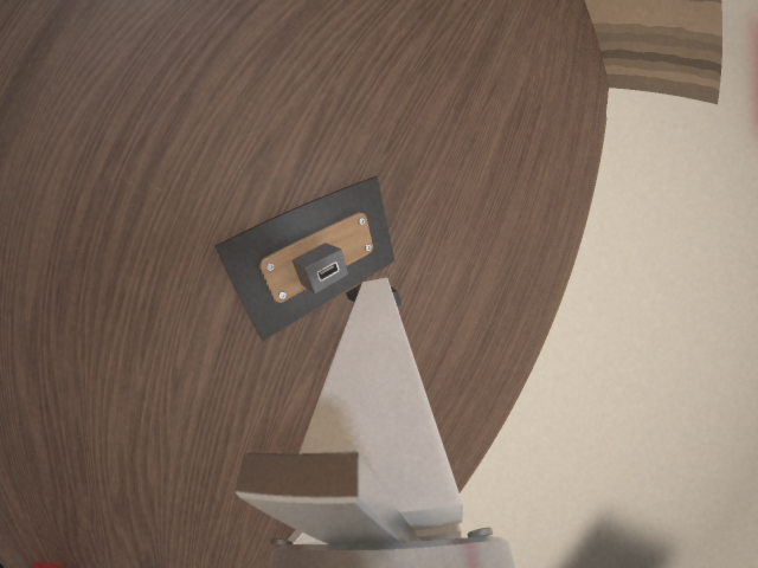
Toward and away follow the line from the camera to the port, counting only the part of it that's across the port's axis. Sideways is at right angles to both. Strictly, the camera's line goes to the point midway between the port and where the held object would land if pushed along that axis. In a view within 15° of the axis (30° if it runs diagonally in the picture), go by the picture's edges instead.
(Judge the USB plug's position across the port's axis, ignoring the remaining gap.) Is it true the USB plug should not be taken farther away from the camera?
Yes
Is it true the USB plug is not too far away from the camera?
No
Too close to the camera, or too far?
Too far.
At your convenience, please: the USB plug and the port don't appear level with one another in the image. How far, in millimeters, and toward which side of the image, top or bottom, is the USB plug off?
Toward the bottom, 2.2 mm
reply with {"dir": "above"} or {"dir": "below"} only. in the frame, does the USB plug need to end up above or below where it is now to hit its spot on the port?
{"dir": "above"}
